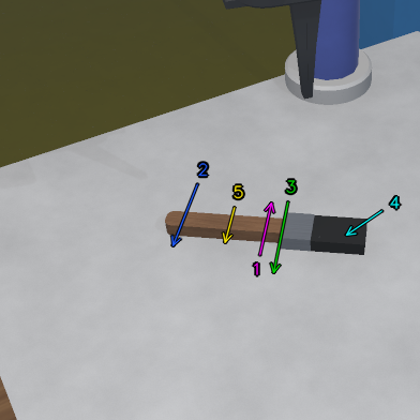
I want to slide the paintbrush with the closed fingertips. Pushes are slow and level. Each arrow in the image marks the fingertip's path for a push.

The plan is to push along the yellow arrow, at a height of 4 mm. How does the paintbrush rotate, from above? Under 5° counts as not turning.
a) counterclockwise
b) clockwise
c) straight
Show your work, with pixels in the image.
The push goes from [234, 207] to [225, 242].
In the image, it goes mostly down.
The center of mass is at [277, 230].
The push's line passes left of the center of mass.
Pushing down, left of the center of mass, turns it counterclockwise.
Answer: a
